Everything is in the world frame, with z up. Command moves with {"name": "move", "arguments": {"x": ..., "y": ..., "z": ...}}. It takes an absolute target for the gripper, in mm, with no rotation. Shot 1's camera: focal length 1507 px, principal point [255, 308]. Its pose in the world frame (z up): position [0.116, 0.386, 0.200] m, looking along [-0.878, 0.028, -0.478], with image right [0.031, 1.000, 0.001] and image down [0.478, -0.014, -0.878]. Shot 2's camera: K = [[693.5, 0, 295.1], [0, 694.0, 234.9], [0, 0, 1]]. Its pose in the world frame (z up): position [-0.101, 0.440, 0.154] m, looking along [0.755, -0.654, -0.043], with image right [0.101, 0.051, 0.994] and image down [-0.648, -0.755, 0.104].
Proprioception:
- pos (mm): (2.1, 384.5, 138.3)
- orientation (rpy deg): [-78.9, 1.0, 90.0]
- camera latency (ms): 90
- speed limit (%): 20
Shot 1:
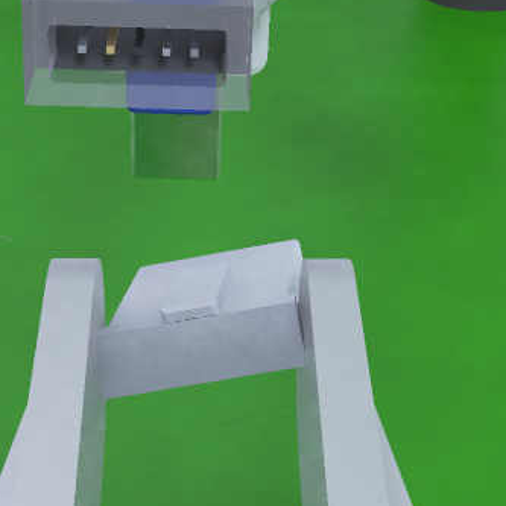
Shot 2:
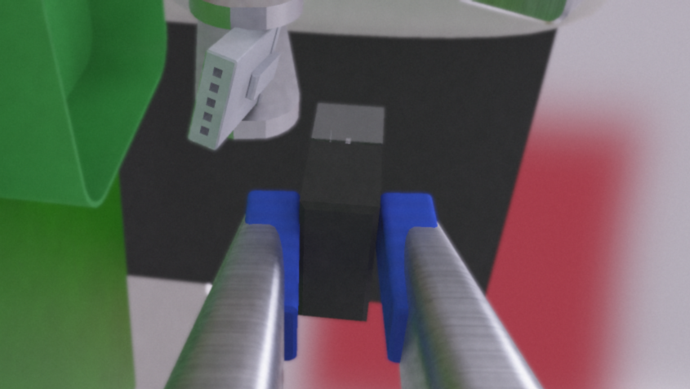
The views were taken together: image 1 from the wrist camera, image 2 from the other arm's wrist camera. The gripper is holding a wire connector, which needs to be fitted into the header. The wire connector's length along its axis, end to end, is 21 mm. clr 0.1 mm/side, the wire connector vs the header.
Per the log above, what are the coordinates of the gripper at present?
(2.1, 384.5, 138.3)
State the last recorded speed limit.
20%
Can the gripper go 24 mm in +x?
{"name": "move", "arguments": {"x": 26.1, "y": 384.5, "z": 138.3}}
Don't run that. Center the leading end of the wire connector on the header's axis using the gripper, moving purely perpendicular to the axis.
{"name": "move", "arguments": {"x": 1.7, "y": 377.2, "z": 159.6}}
